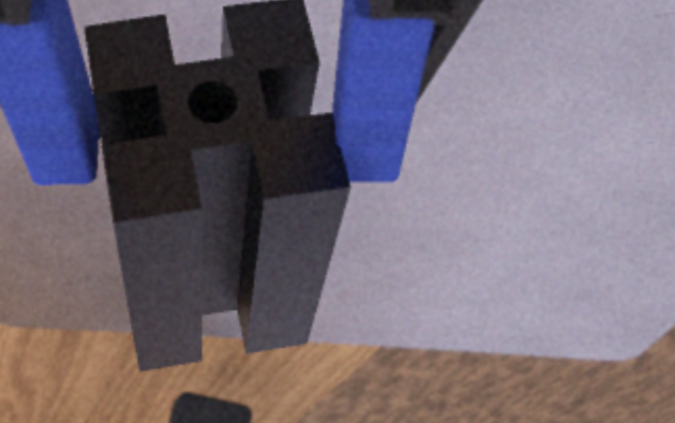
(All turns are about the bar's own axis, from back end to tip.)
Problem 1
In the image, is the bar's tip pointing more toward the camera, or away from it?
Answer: Away
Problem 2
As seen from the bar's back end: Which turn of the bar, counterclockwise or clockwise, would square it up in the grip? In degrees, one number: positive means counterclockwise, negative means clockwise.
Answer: -10.9
